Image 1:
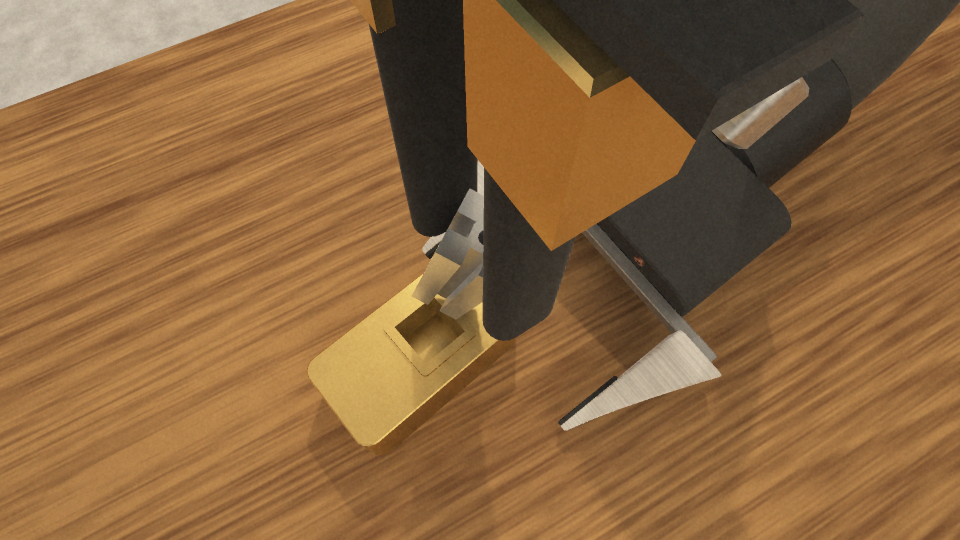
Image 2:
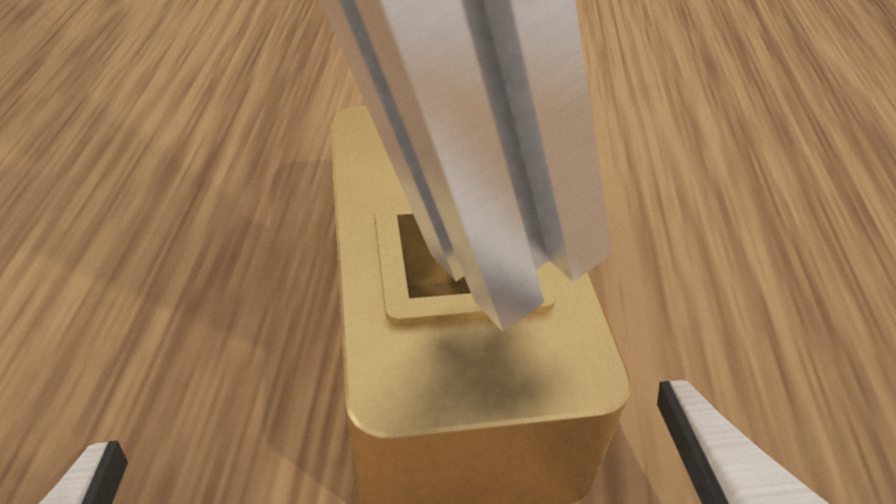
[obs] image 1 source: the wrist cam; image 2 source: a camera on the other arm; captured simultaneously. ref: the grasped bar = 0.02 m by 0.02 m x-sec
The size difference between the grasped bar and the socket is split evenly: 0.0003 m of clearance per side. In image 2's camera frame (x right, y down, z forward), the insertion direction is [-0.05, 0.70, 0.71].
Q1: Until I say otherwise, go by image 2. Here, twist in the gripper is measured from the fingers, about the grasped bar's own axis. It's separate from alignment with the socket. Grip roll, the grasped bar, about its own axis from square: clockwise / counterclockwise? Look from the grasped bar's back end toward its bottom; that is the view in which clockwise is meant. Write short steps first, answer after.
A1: Across its bottom, its midline runs from (465, 291) to (569, 219)
Square in the fingers, that would run from (454, 266) to (583, 242)
So it's rolled about 32° counterclockwise
=> Counterclockwise
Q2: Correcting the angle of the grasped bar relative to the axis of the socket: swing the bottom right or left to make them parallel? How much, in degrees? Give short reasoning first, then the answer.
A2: Bottom at (518, 254)
30 mm back along its center line: (471, 96)
If it were straight, that would be at (547, 83)
The difference has a component of 73.8 px left
At about 8.21 px/mm, that's 73.8 / 8.21 = 9.0 mm
Its back end leans asin(9.0 / 30) = 17° that way, so its bottom points right
=> Left, 17°
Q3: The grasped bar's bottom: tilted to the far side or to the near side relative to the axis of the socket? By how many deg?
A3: Far side, 5°
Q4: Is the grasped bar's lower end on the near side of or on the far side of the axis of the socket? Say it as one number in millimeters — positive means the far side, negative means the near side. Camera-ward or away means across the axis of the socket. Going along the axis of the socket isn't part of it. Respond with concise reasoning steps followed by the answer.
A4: Image 2: bottom at (518, 254), socket at (460, 250)
Image 1: bottom at (445, 286), socket at (429, 329)
Let g be the gap along the axis, d the offset away from image 2's camera, and s the offset to the right in image 2
s ≈ 9.5 mm
In image 2 it looks 0.0 mm out along the axis: 0.7 g + 0.71 d - 0.04 s = 0.0
In image 1 it looks 10.6 mm across the axis (right is positive): -0.99 d - 0.15 s = 10.6
Solving: g = 12.9 mm, d = -12.1 mm
=> -12.1
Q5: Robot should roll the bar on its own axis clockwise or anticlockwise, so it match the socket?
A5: clockwise
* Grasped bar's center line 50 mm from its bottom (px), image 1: (466, 260)
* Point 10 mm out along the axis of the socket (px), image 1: (427, 321)
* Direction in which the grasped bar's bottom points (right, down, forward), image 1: [-0.20, 0.19, 0.96]
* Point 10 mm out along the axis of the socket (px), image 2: (463, 208)
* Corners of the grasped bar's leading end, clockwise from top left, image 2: (431, 255), (531, 188), (612, 253), (503, 332)
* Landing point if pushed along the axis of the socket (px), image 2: (509, 308)
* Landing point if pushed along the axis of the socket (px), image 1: (447, 298)
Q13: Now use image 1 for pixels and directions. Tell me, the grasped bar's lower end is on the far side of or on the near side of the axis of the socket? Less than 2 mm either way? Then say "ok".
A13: Far side
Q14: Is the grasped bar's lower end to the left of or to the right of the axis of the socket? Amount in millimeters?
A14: Right, 9.9 mm
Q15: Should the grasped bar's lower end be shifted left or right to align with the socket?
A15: Left
